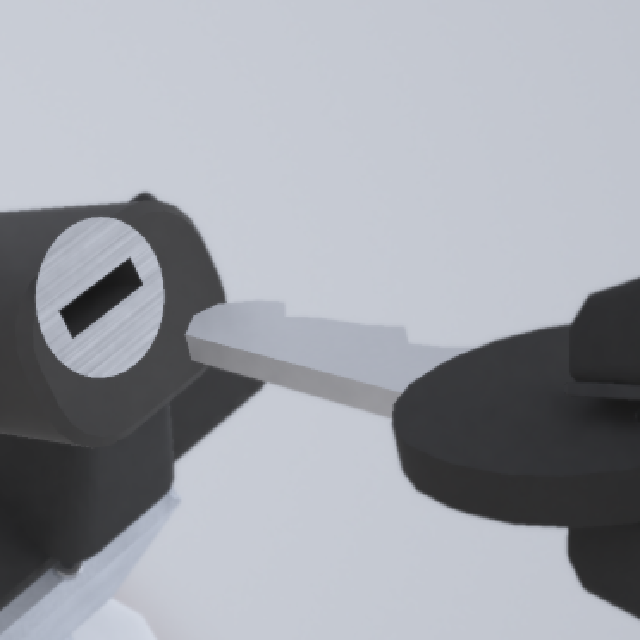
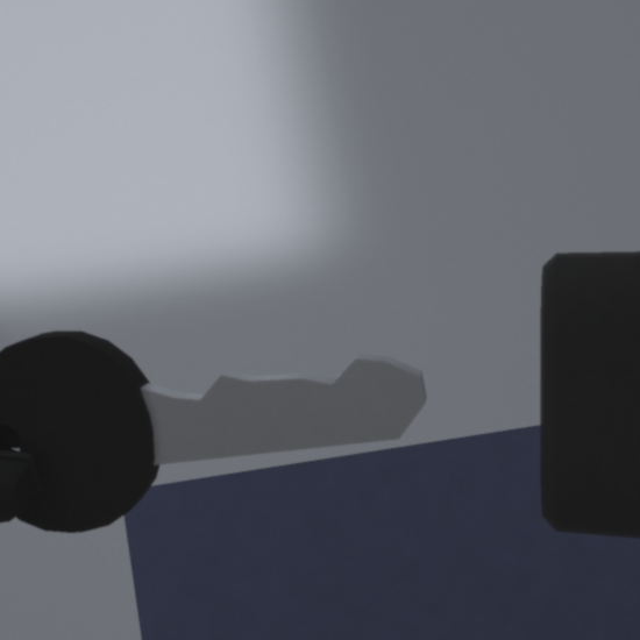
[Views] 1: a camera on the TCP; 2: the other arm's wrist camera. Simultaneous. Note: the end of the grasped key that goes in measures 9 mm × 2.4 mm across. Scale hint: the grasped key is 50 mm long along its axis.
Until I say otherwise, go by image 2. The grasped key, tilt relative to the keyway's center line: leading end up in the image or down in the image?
up
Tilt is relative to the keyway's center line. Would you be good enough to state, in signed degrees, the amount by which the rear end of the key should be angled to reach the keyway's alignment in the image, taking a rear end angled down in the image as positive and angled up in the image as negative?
-9°
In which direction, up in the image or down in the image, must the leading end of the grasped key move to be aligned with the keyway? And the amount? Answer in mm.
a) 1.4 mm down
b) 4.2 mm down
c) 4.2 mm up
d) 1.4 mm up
a
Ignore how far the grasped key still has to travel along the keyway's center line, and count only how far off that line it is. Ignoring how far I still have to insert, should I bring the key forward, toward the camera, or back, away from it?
I should bring it back.
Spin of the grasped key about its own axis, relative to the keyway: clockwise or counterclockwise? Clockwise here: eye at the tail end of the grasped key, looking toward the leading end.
clockwise
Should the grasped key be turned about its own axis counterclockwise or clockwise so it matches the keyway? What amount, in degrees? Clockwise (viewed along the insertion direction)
counterclockwise, 9°
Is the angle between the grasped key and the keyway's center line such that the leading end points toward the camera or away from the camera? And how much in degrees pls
away, 2°
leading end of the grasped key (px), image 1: (209, 322)
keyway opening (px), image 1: (101, 297)
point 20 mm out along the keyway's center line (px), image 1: (257, 299)
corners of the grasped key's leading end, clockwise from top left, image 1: (193, 315), (218, 303), (224, 328), (200, 340)
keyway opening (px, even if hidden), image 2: (545, 406)
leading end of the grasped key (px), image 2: (423, 387)
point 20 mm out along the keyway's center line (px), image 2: (338, 398)
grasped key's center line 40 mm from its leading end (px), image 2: (54, 432)
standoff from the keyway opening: 10.9 mm
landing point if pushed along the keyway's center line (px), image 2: (544, 391)
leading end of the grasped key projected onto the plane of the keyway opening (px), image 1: (128, 319)
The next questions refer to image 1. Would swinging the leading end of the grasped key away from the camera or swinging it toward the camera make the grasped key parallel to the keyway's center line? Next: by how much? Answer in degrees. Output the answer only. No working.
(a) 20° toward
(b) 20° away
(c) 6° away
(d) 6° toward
d
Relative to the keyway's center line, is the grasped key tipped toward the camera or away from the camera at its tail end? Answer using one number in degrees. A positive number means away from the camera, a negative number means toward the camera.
-6
